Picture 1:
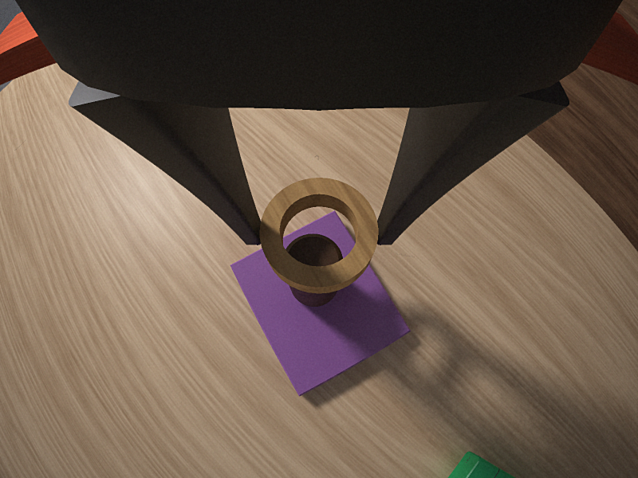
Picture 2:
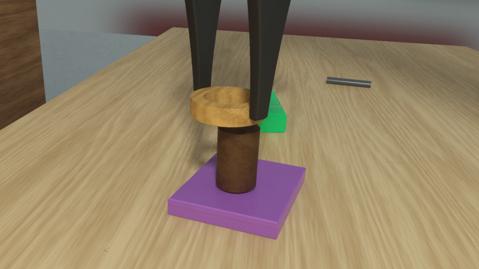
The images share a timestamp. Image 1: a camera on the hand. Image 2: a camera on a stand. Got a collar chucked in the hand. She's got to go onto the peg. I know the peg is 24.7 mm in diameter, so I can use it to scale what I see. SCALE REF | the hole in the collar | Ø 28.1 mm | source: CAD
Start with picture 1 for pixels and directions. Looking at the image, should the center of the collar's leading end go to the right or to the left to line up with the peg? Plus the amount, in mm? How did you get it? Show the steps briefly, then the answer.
Lower end at (319, 239), peg at (312, 260)
Gap along the axis ≈ 6.2 mm
Pushed straight on, it lands at (319, 244)
Its miss has a component of 7.5 px to the right
Scale that way ≈ 2.51 px/mm
Offset = 7.5 / 2.51 = 3.0 mm
=> left, 3.0 mm
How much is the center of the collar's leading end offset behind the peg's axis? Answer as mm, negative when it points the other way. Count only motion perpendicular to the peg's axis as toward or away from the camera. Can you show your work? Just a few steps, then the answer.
Picture 1: lower end at (319, 239), peg at (312, 260)
Picture 2: lower end at (227, 114), peg at (239, 123)
Let g be the gap along the axis, d the offset away from picture 1's camera, and s the offset to the right in picture 1
s ≈ 3.0 mm
In picture 1 it looks 8.0 mm out along the axis: 0.29 g + 0.96 d - 0.04 s = 8.0
In picture 2 it looks 5.0 mm out along the axis: 0.94 g - 0.23 d + 0.23 s = 5.0
Solving: g = 6.2 mm, d = 6.6 mm
=> 6.6
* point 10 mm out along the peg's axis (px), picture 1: (311, 252)
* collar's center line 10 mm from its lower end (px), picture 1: (318, 229)
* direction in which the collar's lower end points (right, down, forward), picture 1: [0.01, 0.37, 0.93]
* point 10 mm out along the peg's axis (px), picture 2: (240, 107)
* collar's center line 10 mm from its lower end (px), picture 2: (228, 97)
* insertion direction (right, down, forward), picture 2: [-0.05, 0.93, 0.35]
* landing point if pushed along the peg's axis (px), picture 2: (227, 124)
